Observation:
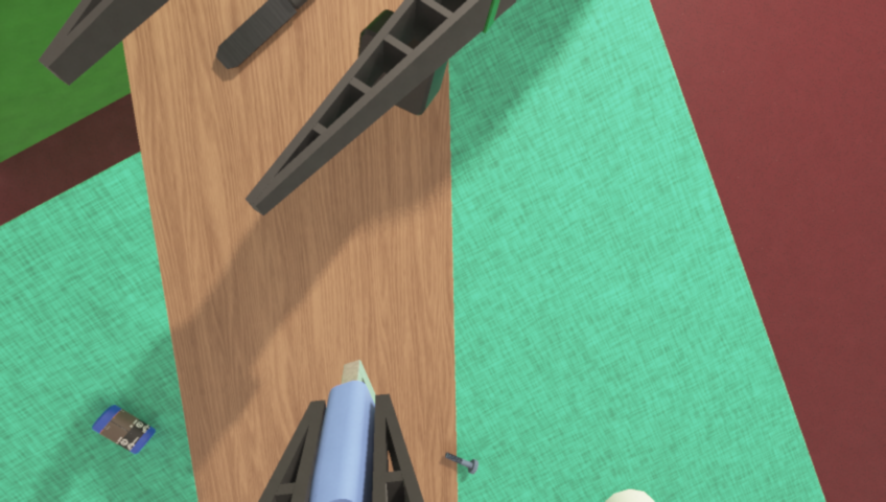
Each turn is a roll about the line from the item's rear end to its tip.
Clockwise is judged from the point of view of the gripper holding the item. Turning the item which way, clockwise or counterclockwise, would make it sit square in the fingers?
clockwise
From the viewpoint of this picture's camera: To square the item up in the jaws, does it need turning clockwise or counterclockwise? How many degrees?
clockwise, 16 degrees
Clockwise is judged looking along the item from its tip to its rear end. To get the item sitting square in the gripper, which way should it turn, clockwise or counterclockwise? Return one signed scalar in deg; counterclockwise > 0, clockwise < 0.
16
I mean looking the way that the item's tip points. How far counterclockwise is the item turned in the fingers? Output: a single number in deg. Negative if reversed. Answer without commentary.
16
